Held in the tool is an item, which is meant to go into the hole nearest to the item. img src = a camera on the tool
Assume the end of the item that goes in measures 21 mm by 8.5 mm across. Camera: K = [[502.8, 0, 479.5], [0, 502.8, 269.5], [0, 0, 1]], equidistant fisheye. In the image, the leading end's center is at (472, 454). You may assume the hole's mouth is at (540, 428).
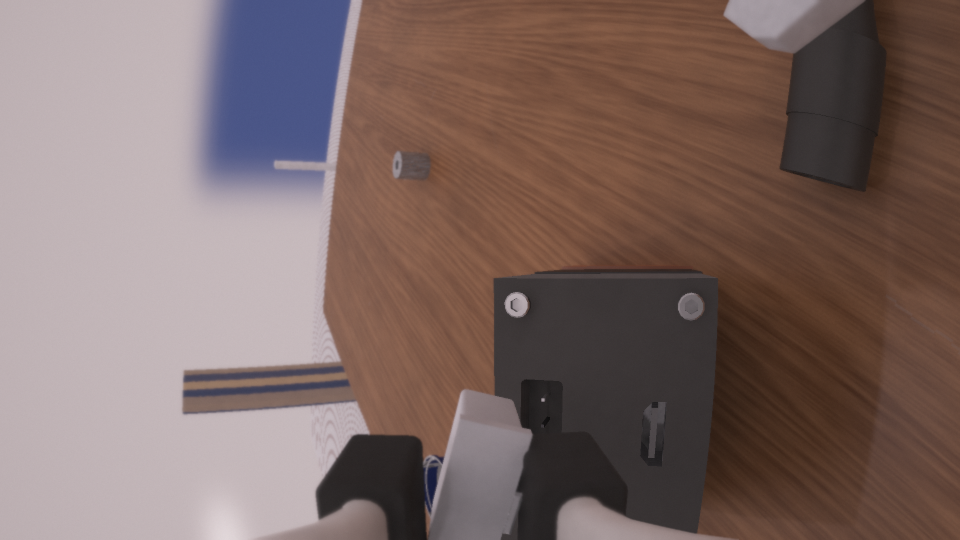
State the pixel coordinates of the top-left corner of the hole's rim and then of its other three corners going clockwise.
(520, 378), (562, 381), (560, 475), (520, 471)
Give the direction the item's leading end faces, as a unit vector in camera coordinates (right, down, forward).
[-0.02, -0.01, 1.00]
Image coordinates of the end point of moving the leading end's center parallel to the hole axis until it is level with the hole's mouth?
(522, 404)
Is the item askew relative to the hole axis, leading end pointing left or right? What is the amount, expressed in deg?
left, 21 degrees
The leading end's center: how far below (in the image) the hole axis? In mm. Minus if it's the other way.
-5
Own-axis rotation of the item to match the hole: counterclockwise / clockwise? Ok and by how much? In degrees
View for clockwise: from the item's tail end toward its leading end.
counterclockwise, 15 degrees
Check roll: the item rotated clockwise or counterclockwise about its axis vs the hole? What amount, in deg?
clockwise, 15 degrees
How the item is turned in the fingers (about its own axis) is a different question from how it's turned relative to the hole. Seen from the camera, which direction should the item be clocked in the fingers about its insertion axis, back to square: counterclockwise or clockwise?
counterclockwise
